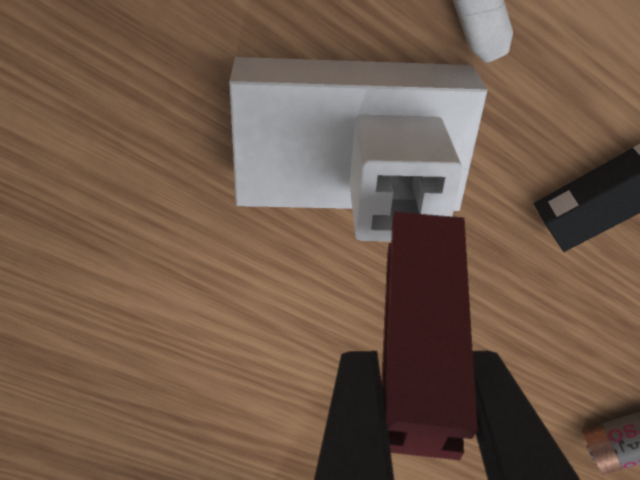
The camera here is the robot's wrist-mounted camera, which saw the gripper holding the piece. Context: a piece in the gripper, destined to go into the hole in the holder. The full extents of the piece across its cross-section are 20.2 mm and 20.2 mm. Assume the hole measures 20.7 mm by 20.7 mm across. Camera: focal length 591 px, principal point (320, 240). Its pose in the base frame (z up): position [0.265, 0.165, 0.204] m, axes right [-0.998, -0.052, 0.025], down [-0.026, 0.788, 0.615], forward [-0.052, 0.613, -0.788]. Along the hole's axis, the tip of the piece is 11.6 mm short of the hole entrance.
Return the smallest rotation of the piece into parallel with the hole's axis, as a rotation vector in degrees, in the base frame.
[14, -7, 0]

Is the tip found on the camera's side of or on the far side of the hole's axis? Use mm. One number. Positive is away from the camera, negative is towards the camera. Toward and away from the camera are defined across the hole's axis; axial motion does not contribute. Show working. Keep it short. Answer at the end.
Tip at (423, 236), hole at (407, 204)
Gap along the axis ≈ 11.6 mm
Pushed straight in, it lands at (417, 214)
Its miss has a component of 12.2 px away from the camera
Scale that way ≈ 2.57 px/mm
Offset = 12.2 / 2.57 = 4.7 mm
Answer: 4.7

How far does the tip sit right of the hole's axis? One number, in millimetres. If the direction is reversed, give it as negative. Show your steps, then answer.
Tip at (423, 236), hole at (407, 204)
Gap along the axis ≈ 11.6 mm
Pushed straight in, it lands at (417, 214)
Its miss has a component of 8.1 px right
Scale that way ≈ 3.23 px/mm
Offset = 8.1 / 3.23 = 2.5 mm
Answer: 2.5

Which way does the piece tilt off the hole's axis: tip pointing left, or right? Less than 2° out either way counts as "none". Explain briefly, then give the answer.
Tip at (423, 236)
50 mm back along its center line: (424, 392)
If it were straight, that would be at (459, 367)
The difference has a component of 40.4 px left
At about 4.2 px/mm, that's 40.4 / 4.2 = 9.6 mm
Its back end leans asin(9.6 / 50) = 11° that way, so its tip points right
Answer: right

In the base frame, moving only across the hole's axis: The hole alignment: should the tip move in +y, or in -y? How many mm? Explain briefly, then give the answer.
Move right ≈ -2.5 mm, along [-0.94, -0.34, 0.00]
Move away from the camera ≈ -4.8 mm, along [-0.34, 0.94, 0.00]
y: -2.5 × -0.34 + -4.8 × 0.94 = -3.7 mm
Answer: 3.7 mm -y

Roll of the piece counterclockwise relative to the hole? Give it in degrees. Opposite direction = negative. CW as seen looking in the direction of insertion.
2

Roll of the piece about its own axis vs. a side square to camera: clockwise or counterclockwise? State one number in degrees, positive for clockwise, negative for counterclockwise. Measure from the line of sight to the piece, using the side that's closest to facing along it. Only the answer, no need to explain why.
8

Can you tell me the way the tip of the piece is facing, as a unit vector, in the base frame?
[-0.12, -0.24, -0.96]

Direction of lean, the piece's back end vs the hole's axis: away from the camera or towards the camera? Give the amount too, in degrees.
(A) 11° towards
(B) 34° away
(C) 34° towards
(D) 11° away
D

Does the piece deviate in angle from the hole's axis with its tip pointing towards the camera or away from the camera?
towards
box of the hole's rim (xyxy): [371, 175, 444, 231]
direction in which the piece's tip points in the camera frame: [0.11, -0.78, 0.62]
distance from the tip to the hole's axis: 5.4 mm
